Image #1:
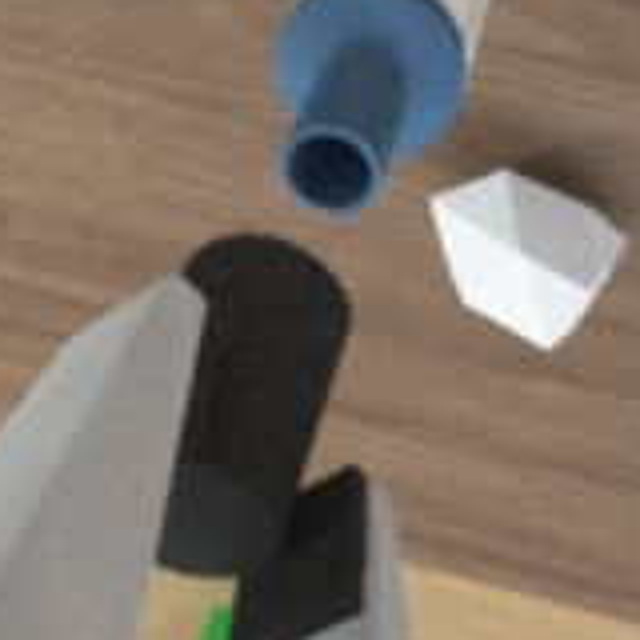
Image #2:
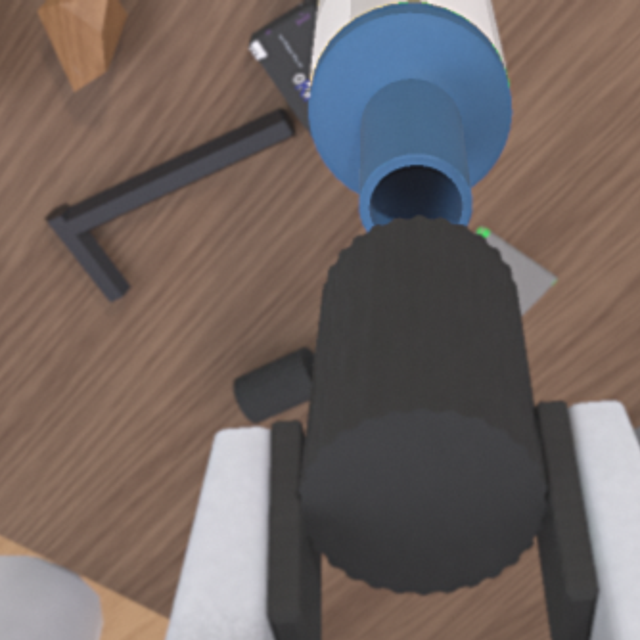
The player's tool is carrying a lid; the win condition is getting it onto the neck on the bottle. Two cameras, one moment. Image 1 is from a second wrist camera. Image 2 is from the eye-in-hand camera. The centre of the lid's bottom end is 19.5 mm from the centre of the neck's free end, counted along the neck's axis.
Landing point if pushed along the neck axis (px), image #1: (315, 181)
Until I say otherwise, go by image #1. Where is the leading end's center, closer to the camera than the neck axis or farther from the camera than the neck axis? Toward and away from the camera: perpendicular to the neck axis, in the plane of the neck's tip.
Farther
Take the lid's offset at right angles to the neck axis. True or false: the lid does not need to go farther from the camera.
True
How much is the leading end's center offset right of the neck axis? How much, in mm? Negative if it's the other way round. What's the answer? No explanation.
-1.0
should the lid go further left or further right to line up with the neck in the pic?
further right
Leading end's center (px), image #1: (266, 302)
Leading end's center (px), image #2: (420, 305)
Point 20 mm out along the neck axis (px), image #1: (281, 298)
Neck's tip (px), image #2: (416, 208)
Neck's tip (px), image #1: (329, 172)
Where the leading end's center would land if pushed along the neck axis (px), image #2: (413, 189)
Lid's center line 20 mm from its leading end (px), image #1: (196, 474)
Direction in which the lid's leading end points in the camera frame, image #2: [-0.02, -0.63, 0.77]
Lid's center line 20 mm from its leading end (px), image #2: (422, 465)
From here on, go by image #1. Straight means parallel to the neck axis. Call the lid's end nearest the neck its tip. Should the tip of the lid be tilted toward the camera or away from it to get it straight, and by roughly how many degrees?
Away from the camera, 2.3°
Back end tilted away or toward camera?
away
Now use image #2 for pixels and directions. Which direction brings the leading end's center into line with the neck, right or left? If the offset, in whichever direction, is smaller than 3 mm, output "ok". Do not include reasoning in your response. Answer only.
ok
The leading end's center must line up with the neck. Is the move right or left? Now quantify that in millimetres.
Right, 0.1 mm
